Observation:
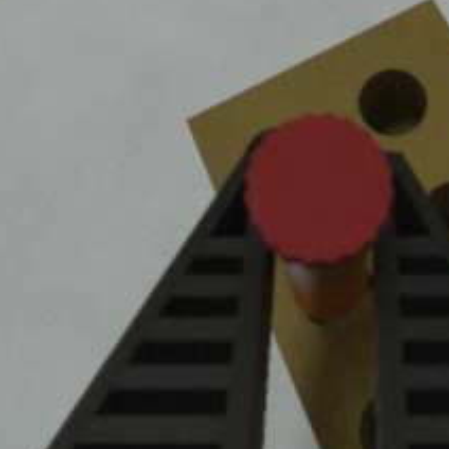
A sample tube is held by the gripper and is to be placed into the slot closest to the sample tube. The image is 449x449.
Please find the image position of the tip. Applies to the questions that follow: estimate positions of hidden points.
(328, 279)

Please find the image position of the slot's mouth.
(334, 286)

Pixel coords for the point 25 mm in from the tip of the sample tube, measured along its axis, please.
(325, 256)

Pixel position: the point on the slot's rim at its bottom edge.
(334, 328)

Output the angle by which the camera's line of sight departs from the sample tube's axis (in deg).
9

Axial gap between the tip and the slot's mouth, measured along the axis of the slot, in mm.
Can't tell exactly when looking along the axis: about 0 to 13 mm. A look from the side would settle it.

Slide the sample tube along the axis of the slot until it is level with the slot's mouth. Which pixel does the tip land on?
(332, 286)

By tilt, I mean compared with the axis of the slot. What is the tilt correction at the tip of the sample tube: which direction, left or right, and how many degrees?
Right, 5°

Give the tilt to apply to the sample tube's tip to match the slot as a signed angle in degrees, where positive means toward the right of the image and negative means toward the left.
+5°
